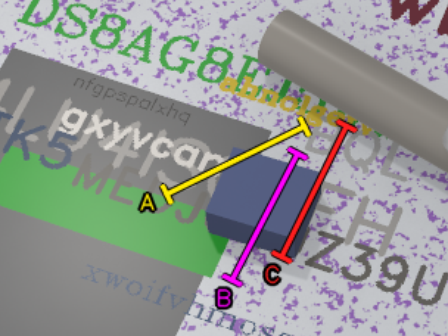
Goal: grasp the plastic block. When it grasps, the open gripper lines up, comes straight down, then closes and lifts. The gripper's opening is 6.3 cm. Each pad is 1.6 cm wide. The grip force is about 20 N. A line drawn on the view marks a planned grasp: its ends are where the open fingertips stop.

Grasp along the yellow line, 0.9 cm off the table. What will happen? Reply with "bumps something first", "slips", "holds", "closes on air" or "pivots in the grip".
slips
